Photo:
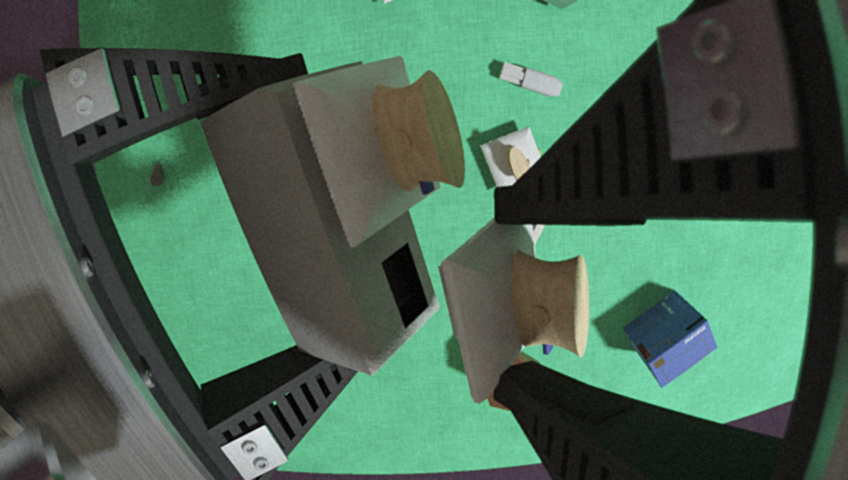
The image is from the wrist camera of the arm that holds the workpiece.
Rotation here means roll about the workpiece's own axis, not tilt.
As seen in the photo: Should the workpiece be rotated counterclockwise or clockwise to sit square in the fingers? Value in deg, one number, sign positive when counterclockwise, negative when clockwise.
-22.0
